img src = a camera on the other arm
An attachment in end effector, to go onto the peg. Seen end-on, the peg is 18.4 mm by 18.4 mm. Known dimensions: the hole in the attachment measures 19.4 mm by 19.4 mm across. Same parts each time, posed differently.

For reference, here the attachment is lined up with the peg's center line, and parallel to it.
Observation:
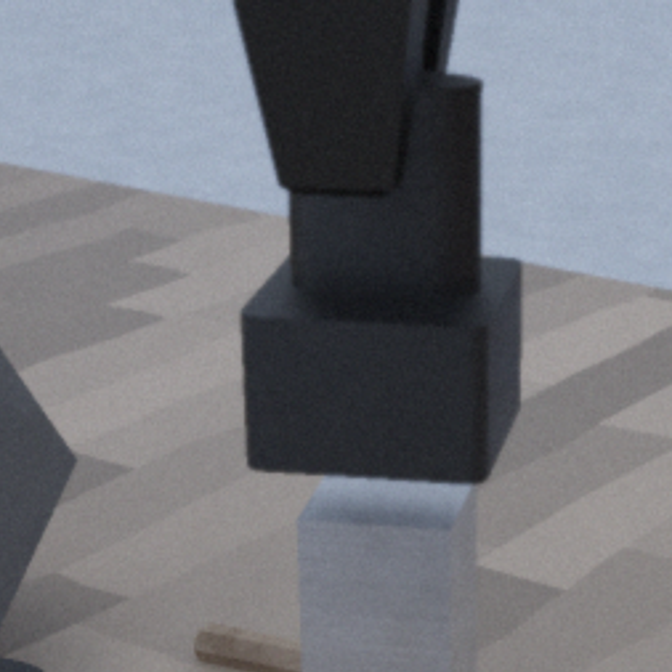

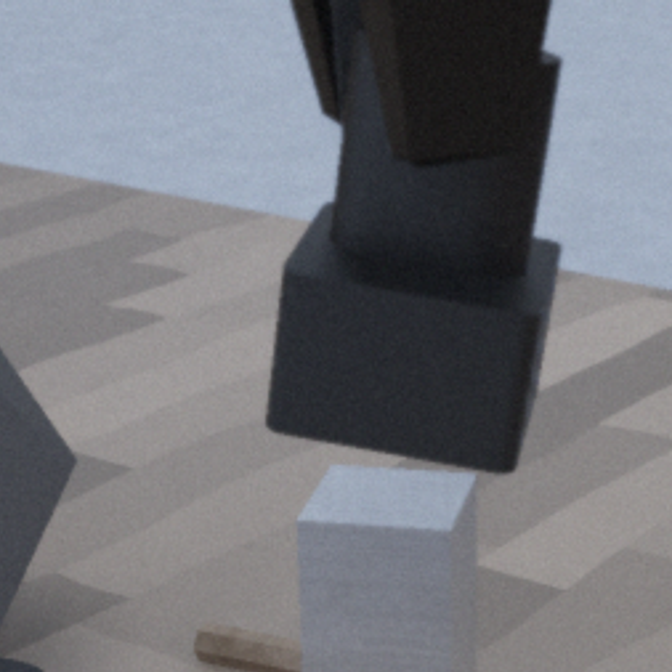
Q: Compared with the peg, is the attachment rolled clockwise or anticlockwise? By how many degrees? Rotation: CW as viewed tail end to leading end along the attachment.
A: Anticlockwise, 3°
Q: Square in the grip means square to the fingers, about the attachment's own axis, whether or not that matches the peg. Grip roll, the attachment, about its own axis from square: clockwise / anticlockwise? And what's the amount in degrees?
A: Clockwise, 29°
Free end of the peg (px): [389, 496]

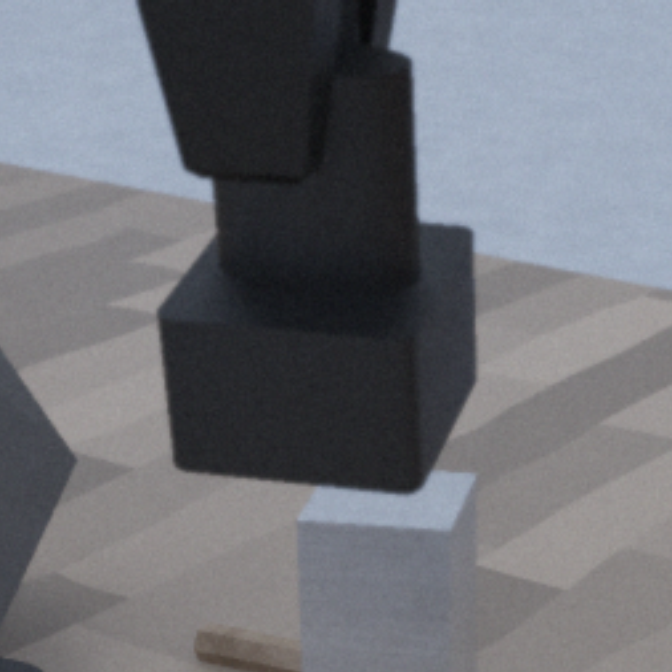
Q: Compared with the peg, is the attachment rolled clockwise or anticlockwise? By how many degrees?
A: Clockwise, 4°
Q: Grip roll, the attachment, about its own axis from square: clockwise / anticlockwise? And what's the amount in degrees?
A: 0°
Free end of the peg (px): [389, 496]

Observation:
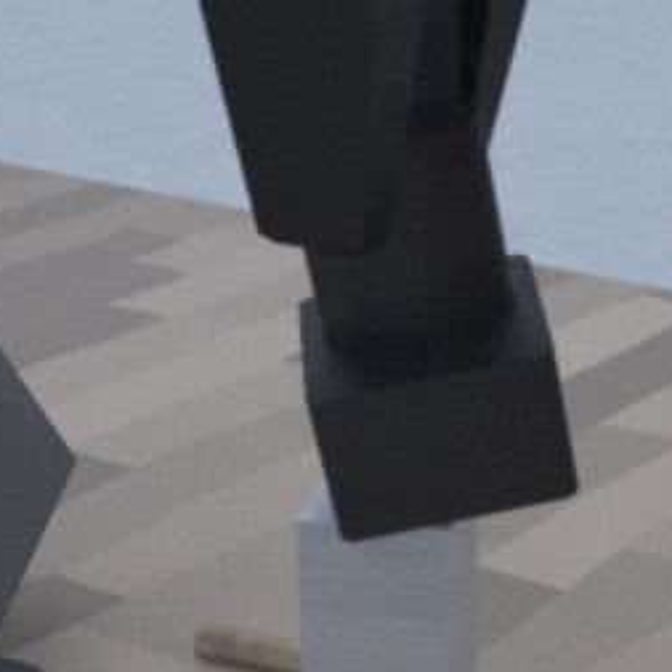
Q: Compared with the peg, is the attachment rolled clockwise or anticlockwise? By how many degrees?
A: Anticlockwise, 14°
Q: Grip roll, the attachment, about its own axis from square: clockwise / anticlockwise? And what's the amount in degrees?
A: Anticlockwise, 29°
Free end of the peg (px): [389, 496]

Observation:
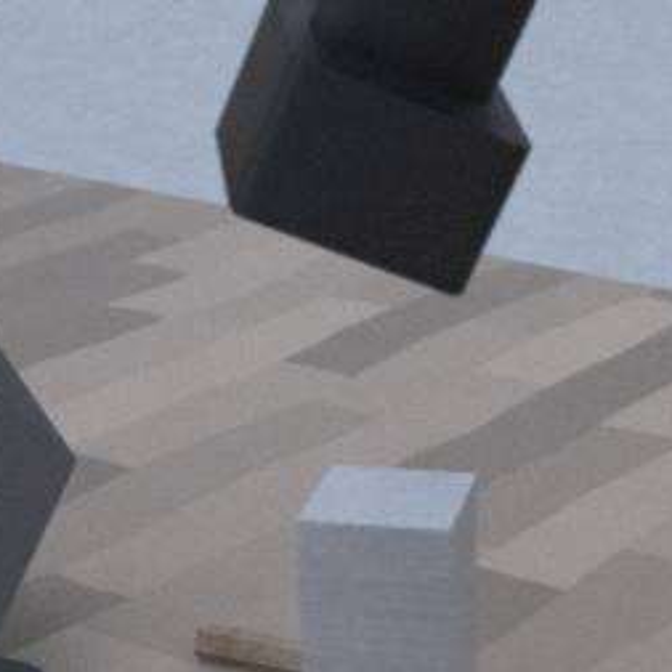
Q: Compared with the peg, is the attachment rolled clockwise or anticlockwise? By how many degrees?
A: Anticlockwise, 20°
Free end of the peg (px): [389, 496]
